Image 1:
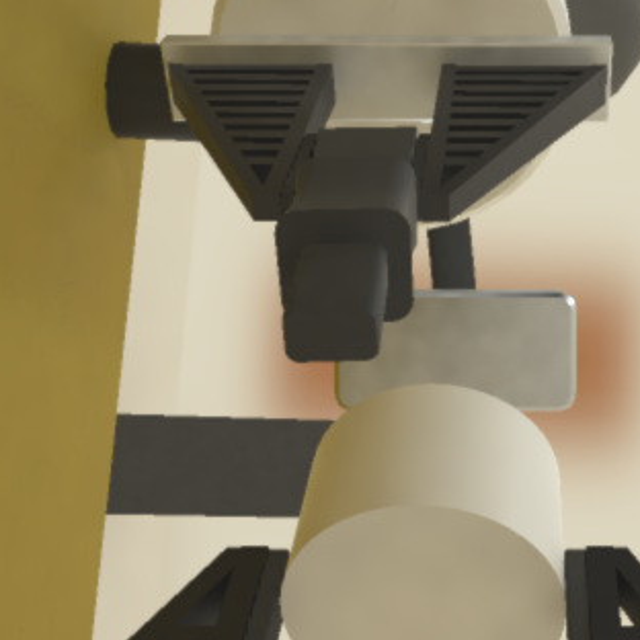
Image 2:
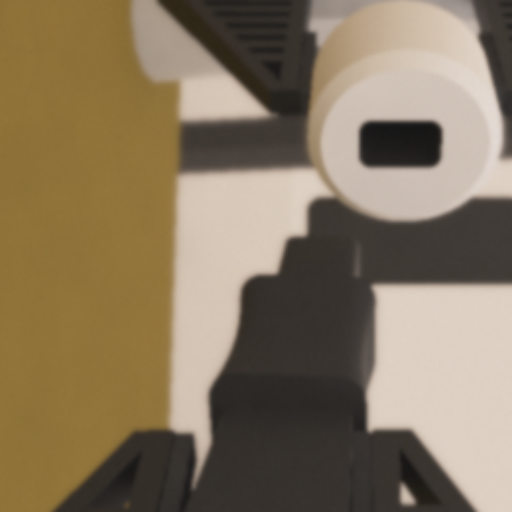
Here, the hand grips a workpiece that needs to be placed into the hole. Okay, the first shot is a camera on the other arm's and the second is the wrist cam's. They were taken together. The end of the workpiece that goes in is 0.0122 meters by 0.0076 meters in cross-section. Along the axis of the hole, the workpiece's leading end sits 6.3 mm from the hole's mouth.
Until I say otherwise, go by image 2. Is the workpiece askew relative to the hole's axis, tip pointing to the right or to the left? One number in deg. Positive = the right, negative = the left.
3

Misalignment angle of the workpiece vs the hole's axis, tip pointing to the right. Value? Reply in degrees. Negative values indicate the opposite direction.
3

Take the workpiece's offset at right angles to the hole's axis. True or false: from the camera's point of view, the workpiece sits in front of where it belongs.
False

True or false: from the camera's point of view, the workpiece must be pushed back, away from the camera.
False

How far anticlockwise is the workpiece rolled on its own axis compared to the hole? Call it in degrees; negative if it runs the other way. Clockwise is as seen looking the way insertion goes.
0

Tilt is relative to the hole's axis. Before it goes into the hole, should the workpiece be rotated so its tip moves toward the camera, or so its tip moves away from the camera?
It should be rotated so its tip moves toward the camera.

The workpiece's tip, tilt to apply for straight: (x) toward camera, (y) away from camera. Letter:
x

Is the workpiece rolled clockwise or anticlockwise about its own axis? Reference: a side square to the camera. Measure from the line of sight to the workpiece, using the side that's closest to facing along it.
Anticlockwise

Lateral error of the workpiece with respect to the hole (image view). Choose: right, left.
Left

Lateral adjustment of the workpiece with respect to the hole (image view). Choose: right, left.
Right
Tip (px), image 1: (330, 337)
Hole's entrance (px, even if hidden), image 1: (431, 473)
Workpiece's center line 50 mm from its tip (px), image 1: (359, 198)
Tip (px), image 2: (322, 255)
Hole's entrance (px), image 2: (400, 144)
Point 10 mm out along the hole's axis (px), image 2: (402, 176)
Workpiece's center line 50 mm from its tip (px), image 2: (283, 466)
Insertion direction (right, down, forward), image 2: [-0.01, -0.48, 0.88]
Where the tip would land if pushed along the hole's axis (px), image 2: (323, 233)
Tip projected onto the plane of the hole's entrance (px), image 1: (322, 365)

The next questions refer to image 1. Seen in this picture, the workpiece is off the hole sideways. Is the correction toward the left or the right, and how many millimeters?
Toward the right, 15.9 mm

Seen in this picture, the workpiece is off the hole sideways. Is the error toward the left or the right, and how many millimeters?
Toward the left, 15.9 mm
